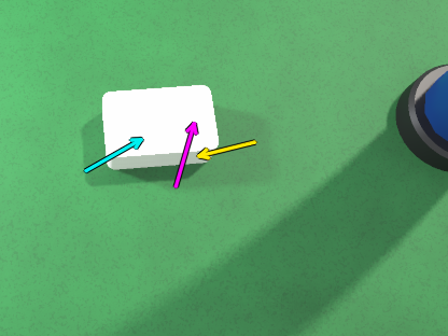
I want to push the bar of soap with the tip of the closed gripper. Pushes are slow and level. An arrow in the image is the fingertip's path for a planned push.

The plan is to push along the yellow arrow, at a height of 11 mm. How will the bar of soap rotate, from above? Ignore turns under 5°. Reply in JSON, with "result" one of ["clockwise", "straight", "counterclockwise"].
{"result": "clockwise"}

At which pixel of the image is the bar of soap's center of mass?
(158, 127)

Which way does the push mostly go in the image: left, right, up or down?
left

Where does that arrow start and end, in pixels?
From (254, 142) to (199, 155)
